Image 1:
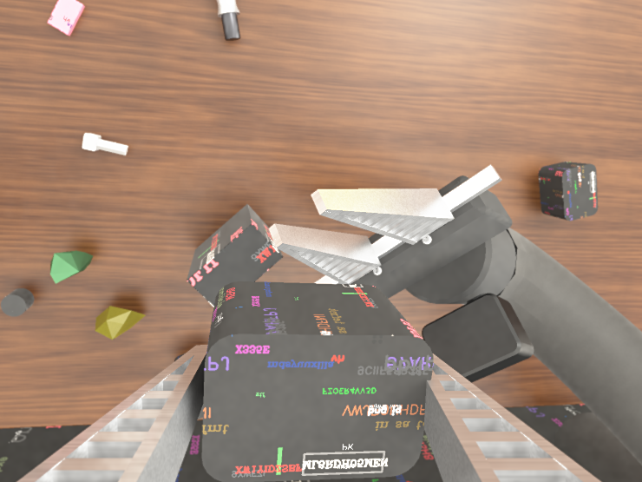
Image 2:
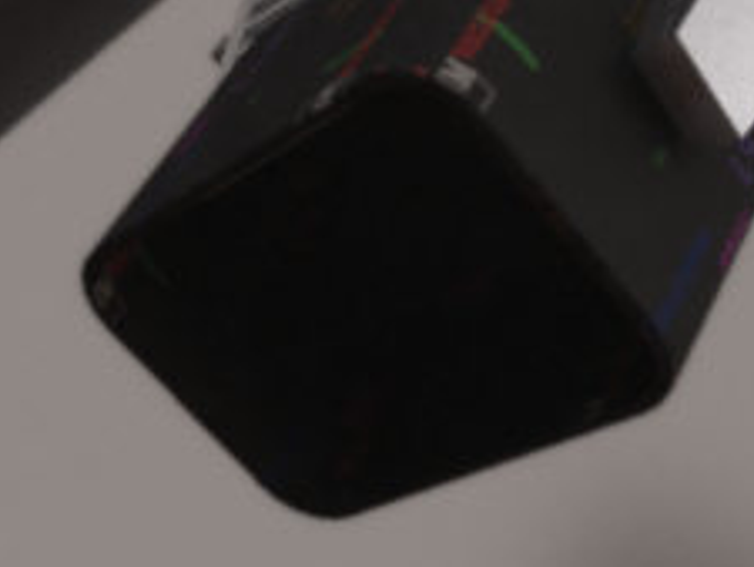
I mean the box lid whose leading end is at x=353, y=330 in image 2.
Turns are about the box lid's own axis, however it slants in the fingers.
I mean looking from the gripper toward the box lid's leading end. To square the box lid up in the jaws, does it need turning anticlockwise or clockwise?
Anticlockwise
